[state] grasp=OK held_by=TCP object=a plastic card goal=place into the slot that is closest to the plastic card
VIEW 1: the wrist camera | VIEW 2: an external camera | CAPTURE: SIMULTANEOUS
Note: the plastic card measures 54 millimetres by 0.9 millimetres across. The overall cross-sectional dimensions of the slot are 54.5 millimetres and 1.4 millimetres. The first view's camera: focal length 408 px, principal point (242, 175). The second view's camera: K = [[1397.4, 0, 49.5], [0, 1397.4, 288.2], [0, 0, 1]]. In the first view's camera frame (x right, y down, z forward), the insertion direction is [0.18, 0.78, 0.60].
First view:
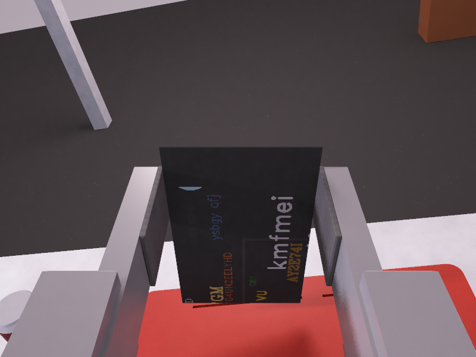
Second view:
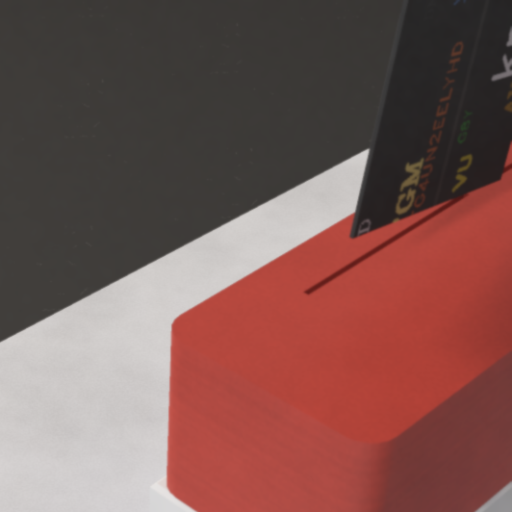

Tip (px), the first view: (241, 302)
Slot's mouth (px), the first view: (246, 302)
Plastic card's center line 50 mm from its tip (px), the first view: (241, 224)
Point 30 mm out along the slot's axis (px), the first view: (235, 262)
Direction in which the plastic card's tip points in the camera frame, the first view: [0.00, 0.79, 0.61]
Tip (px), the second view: (429, 207)
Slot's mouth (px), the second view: (390, 240)
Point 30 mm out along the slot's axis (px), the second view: (408, 108)
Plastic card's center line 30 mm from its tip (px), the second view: (467, 60)
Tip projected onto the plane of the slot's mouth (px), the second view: (422, 256)
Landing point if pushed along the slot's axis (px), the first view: (245, 316)
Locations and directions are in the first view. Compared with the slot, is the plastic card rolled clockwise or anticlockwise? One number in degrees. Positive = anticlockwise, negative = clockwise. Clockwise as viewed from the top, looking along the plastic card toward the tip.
1
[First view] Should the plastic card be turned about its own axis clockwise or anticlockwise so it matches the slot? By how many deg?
Clockwise, 1°
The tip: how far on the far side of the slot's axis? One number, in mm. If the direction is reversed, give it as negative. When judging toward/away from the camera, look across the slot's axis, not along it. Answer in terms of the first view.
-7.5
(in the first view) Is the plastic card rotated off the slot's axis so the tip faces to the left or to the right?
Left
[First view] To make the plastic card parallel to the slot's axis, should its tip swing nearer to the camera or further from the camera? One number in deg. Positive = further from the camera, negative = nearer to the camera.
-3
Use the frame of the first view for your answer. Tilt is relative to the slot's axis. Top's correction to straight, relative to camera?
3° away from the camera.
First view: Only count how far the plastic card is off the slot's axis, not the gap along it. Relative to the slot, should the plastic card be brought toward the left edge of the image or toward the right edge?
It should be brought toward the right edge.
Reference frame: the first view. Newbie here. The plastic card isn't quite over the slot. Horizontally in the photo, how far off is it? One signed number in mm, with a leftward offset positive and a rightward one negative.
+2.4 mm
